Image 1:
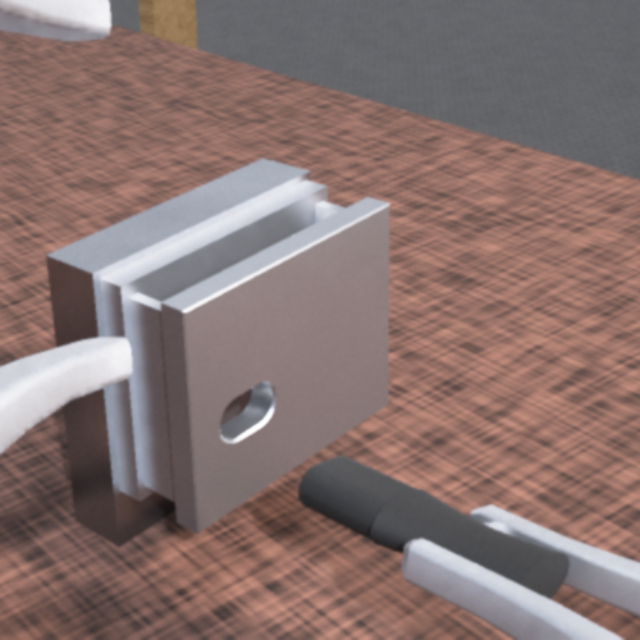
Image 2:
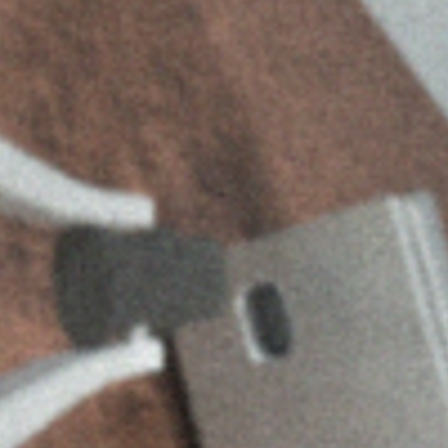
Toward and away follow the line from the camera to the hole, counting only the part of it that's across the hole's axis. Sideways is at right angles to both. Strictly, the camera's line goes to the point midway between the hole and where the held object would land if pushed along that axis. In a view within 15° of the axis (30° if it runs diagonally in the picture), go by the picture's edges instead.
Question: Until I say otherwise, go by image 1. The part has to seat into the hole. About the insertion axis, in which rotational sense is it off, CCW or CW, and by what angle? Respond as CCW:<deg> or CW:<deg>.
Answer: CW:13

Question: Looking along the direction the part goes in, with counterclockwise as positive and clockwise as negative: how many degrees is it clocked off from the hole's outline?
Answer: -13°

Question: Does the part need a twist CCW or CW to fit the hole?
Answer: It needs a 13° twist CCW.

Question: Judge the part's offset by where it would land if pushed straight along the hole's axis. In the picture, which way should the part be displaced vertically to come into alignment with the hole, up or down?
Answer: Up

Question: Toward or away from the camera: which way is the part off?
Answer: Toward the camera

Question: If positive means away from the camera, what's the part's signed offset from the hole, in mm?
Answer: -8.4 mm

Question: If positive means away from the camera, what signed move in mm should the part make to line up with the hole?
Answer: +8.4 mm
